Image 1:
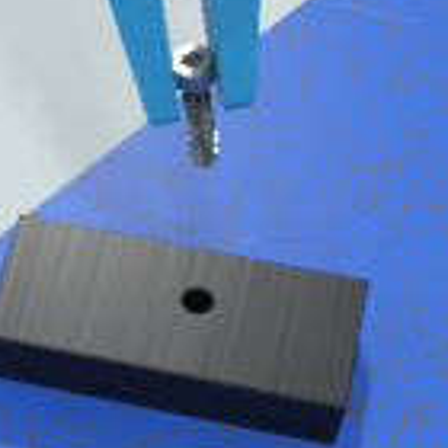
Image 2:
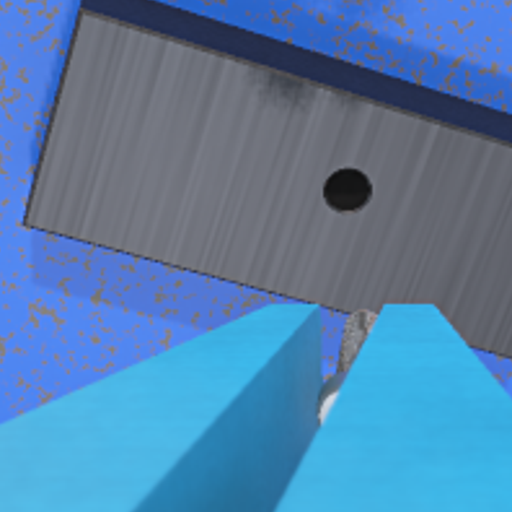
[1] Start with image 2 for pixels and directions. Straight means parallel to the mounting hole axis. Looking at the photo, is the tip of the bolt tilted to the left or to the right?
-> To the right.

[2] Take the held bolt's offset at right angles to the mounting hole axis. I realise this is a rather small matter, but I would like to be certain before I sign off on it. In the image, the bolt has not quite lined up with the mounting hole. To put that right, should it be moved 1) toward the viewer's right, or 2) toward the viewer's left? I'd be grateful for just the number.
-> 1

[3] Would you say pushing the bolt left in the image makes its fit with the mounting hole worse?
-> Yes
